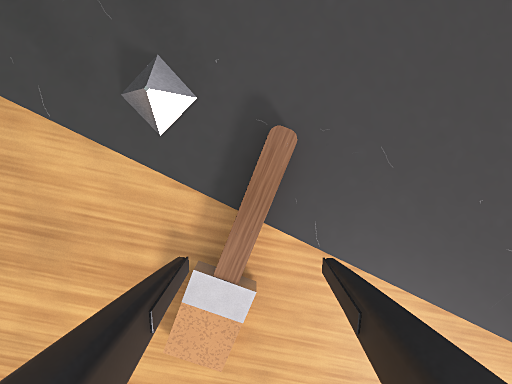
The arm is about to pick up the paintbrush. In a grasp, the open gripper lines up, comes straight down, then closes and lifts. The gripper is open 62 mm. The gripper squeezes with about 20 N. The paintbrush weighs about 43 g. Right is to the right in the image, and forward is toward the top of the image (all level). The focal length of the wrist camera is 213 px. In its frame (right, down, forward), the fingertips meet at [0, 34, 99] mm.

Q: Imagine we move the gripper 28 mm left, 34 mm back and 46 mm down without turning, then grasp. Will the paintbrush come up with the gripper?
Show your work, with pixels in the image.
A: Open fingertips: [171, 276] and [259, 277]
Their height above the table: 8 mm
Way in: clear.
The fingers overlap it by 5 mm from their tips.
Width at the pads: 36 mm
Once gripped, the pads press on it about 20° from head-on.
Weight: about 43 g
Center of mass: [226, 274], 5 mm horizontally from the middle of where it's gripped
The pads can hold that.
Answer: Yes
